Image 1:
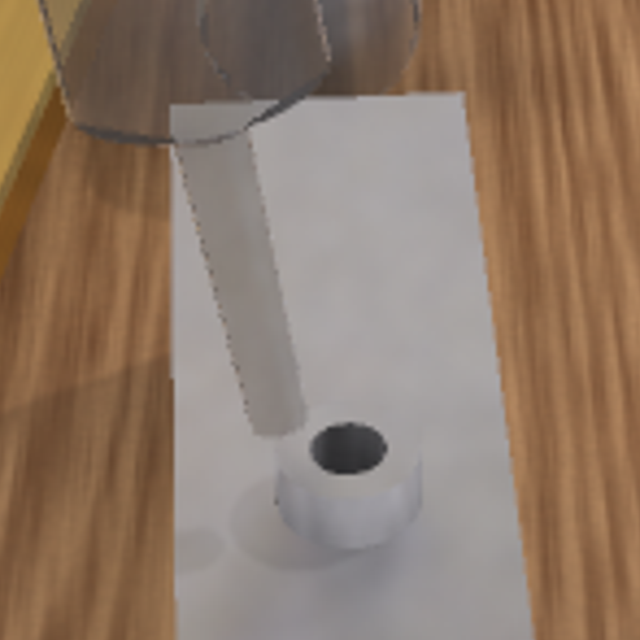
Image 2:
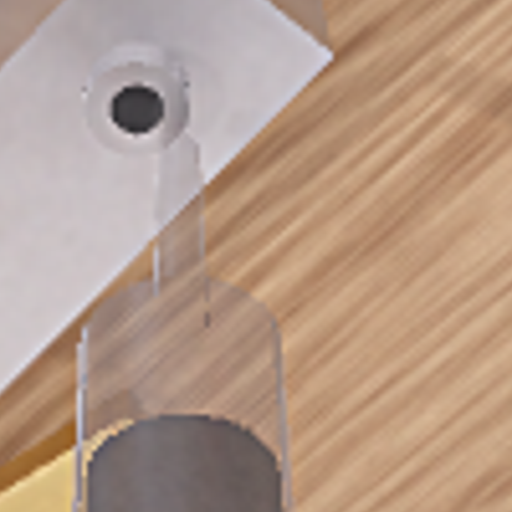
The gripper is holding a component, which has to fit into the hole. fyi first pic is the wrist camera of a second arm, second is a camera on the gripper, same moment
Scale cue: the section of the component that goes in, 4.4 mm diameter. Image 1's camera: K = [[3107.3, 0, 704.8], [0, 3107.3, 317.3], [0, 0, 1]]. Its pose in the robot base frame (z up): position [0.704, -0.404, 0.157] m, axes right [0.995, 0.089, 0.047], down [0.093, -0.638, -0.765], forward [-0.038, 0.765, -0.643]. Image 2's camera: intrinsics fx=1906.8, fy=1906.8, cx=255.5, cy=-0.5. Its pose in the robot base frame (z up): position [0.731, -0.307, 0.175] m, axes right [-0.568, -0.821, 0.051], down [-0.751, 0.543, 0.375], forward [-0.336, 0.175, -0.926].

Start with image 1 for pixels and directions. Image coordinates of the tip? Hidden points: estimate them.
[279, 422]
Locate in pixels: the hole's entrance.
[348, 448]
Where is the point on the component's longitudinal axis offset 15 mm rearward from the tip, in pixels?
[228, 206]
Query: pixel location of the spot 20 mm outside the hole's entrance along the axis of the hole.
[338, 191]
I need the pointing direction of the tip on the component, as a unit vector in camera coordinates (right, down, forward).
[0.13, 0.85, 0.51]
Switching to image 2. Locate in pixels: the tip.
[179, 148]
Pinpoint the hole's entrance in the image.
[137, 109]
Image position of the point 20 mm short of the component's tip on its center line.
[181, 318]
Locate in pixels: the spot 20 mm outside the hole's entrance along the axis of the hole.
[135, 222]
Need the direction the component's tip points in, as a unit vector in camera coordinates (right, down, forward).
[-0.04, -0.58, 0.81]
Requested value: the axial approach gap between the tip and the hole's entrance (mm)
3.2
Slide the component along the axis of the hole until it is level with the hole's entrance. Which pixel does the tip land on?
[178, 132]
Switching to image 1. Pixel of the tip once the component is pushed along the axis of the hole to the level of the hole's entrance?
[281, 460]
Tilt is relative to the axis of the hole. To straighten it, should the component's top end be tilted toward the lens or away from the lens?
Toward the lens, 10 degrees.
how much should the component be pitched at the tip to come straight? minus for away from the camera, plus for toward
-10°
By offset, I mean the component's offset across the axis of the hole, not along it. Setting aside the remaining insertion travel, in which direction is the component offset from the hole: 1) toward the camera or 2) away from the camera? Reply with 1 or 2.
1
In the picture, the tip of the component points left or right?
right
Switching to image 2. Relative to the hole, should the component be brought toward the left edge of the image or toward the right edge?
It should be brought toward the left edge.
